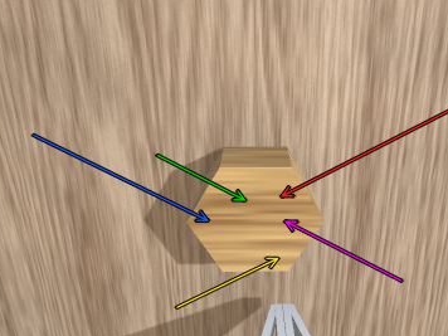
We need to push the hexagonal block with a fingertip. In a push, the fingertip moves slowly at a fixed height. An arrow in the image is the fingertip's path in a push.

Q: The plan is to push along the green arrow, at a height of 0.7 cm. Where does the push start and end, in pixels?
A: From (157, 155) to (244, 199)

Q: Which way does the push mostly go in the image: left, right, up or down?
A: right

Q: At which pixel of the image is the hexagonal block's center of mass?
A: (255, 207)

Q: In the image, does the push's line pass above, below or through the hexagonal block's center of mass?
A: Through it

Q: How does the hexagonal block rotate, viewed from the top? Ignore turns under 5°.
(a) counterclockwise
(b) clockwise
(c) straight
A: c
